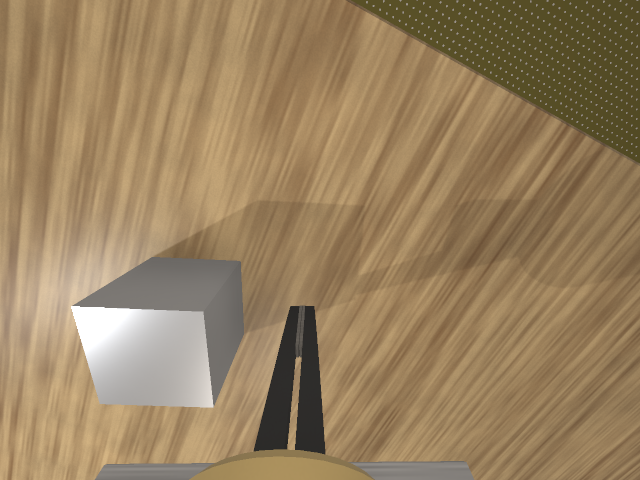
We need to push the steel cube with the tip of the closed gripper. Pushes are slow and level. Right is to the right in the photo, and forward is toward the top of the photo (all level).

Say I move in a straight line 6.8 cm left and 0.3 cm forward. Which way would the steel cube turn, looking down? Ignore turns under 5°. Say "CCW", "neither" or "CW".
neither

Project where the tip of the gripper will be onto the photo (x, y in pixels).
(194, 306)

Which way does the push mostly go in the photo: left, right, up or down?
left

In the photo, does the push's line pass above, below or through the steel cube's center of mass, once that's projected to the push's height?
Through it
